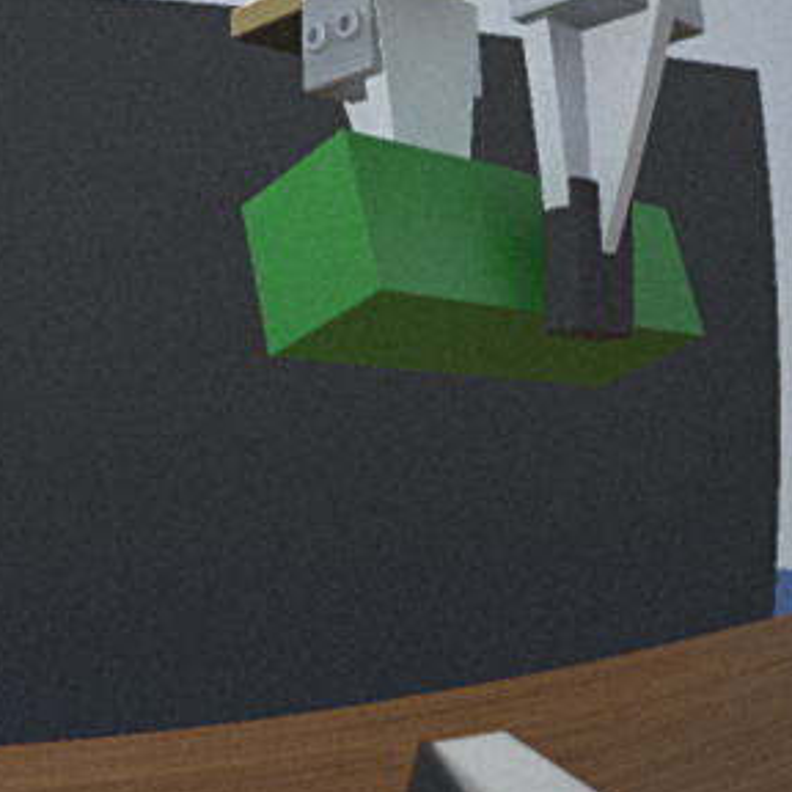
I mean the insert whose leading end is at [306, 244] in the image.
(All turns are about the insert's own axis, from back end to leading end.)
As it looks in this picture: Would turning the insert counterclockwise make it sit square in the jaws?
No
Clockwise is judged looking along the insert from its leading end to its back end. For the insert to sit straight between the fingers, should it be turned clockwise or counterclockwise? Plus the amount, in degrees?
Clockwise, 18.4°
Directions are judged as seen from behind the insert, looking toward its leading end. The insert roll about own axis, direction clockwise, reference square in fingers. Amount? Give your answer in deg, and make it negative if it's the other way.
+18.4
